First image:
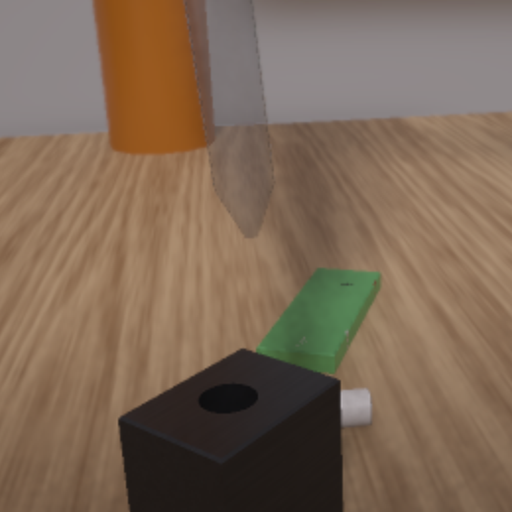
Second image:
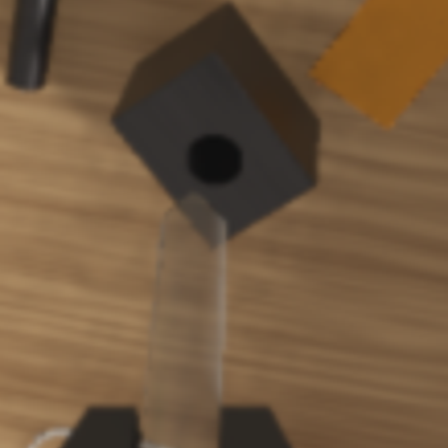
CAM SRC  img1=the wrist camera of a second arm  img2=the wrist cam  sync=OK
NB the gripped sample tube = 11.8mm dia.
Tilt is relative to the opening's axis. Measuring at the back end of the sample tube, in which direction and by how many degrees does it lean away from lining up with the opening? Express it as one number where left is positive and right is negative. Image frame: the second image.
-5°
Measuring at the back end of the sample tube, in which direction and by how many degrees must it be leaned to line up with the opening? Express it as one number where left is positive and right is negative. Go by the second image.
+5°
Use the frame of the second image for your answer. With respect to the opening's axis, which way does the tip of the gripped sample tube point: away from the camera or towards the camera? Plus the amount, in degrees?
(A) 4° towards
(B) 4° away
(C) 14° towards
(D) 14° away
A
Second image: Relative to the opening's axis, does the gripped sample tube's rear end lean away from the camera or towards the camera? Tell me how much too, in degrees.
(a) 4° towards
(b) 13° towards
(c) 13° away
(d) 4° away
d
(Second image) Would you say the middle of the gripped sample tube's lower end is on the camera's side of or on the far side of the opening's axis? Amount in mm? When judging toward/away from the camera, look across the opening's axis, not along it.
7 mm to the camera's side
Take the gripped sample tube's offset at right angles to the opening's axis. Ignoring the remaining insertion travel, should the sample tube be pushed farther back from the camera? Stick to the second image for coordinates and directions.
Yes.
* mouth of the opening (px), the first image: [228, 397]
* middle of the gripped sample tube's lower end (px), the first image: [251, 235]
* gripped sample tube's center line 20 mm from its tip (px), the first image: [237, 138]
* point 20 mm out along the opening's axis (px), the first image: [221, 310]
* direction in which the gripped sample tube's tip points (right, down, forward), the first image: [0.08, 0.90, 0.43]
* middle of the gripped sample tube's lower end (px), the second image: [194, 199]
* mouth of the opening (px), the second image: [214, 160]
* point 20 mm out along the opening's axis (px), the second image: [205, 199]
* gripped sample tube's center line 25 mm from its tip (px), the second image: [190, 272]
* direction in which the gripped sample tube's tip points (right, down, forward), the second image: [0.00, -0.59, 0.81]
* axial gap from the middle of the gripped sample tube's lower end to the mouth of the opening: 35 mm
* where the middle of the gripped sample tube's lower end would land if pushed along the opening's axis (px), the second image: [212, 130]
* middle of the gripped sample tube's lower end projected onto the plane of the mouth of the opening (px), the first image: [260, 391]
